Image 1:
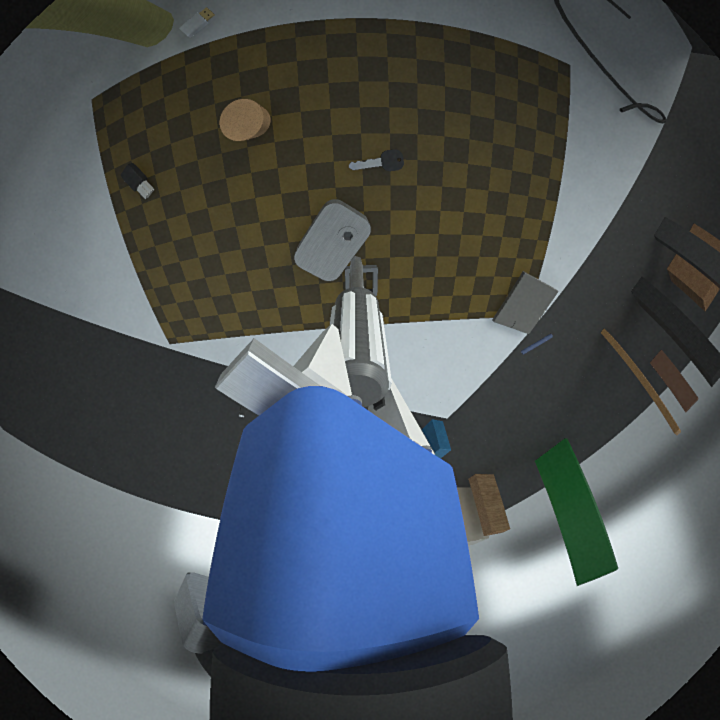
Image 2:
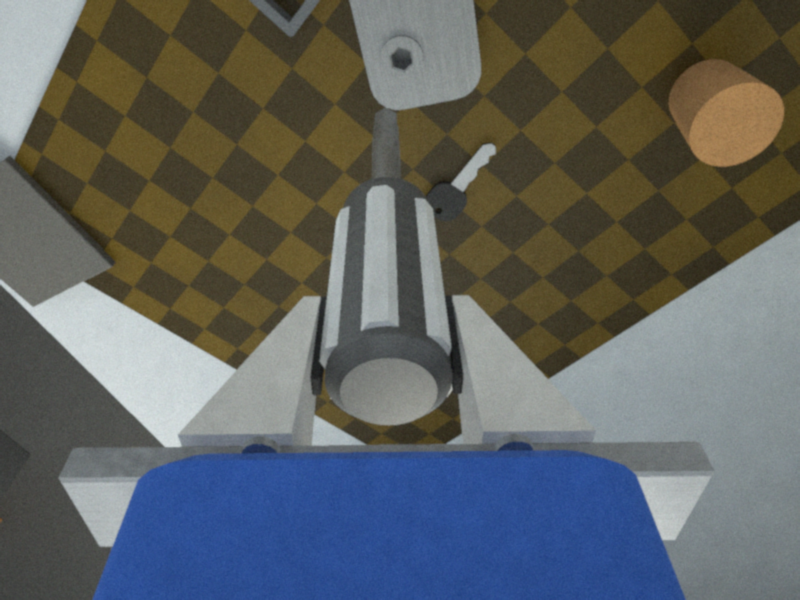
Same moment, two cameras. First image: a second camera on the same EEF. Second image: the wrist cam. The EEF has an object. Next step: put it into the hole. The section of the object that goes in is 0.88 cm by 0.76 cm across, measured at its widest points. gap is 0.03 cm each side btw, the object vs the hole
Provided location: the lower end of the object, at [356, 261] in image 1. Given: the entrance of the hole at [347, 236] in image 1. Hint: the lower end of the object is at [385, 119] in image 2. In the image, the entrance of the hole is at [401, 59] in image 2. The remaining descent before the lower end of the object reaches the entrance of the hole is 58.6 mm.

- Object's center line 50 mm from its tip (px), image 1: [356, 290]
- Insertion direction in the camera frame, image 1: [-0.07, -0.67, 0.74]
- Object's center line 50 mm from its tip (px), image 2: [386, 184]
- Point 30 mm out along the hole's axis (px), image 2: [397, 83]
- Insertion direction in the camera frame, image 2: [0.07, -0.63, 0.77]
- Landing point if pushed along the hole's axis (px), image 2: [395, 66]
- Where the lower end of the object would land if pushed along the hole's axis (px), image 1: [352, 236]
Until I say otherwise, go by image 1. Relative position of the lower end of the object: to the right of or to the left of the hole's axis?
Right
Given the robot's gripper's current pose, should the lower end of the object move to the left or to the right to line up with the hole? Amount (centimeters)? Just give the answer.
Left, 0.4 cm
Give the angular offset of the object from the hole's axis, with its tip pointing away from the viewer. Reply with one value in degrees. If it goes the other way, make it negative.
3
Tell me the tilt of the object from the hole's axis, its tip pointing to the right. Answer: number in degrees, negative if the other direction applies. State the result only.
3
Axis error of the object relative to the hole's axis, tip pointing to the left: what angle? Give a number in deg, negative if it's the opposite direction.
-3
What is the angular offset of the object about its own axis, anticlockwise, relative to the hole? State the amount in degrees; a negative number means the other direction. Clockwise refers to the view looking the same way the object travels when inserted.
-12
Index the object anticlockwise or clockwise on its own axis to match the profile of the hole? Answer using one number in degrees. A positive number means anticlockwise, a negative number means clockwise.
12
